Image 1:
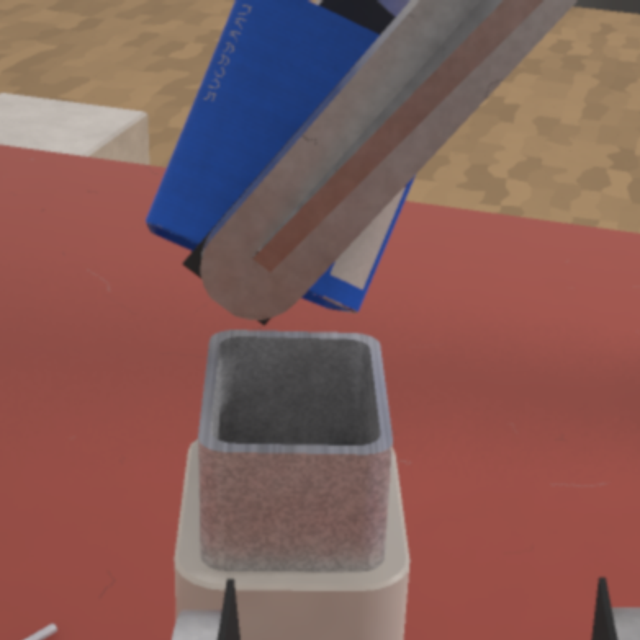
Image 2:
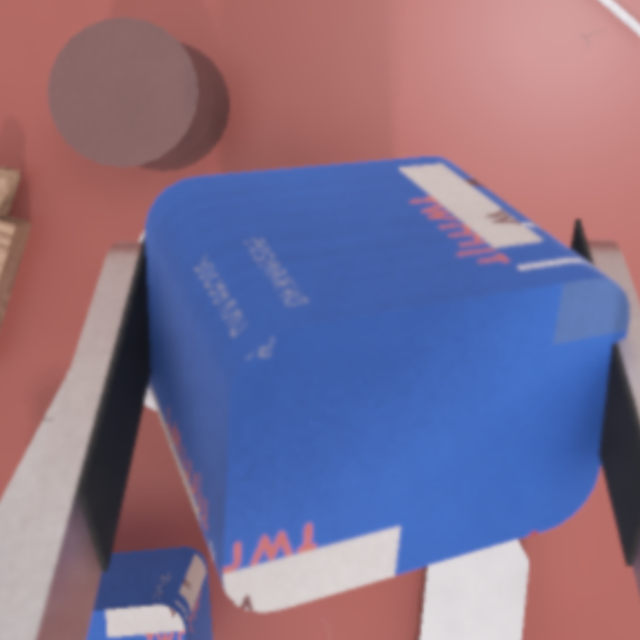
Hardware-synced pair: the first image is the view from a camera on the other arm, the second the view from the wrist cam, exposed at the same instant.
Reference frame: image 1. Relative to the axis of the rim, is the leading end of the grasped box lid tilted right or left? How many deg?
left, 21.7°
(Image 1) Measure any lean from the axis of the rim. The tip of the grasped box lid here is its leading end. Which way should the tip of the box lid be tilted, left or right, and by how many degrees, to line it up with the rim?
Right, 21.7 degrees
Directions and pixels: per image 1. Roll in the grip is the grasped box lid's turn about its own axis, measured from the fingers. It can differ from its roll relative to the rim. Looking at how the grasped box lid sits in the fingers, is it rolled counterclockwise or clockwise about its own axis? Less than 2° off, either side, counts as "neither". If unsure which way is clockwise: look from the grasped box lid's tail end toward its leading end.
clockwise
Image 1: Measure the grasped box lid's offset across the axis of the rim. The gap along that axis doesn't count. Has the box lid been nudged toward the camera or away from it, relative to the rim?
Away from it
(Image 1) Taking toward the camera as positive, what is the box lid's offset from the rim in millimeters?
-6.8 mm
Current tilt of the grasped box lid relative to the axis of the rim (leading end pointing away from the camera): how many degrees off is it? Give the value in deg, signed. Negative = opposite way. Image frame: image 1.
-25.3
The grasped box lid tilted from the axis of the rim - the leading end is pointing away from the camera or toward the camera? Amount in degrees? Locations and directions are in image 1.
toward, 25.3°
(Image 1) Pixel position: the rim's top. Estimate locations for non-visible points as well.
(295, 387)
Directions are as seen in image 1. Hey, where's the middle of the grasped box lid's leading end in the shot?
(246, 270)
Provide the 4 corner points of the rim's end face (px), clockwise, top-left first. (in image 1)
(210, 329), (378, 333), (394, 454), (196, 451)
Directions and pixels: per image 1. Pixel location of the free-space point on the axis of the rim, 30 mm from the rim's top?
(300, 196)
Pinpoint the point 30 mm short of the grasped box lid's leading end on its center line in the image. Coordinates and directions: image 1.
(324, 81)
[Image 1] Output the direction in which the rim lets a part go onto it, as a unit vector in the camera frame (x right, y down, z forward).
[-0.07, 0.85, 0.51]
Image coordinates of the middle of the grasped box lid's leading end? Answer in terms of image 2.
(310, 277)
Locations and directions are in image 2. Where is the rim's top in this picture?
(269, 316)
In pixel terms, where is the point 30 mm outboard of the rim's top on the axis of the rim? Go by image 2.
(245, 358)
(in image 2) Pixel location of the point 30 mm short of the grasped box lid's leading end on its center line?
(417, 414)
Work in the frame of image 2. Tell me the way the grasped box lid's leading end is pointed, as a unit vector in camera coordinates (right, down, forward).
[-0.41, -0.34, 0.85]
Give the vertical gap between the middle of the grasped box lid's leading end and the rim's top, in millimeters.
15.8 mm
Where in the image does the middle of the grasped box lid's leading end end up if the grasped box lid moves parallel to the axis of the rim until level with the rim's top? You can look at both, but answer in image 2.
(315, 264)
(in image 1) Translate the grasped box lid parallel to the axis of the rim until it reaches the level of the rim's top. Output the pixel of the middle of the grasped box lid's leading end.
(246, 365)
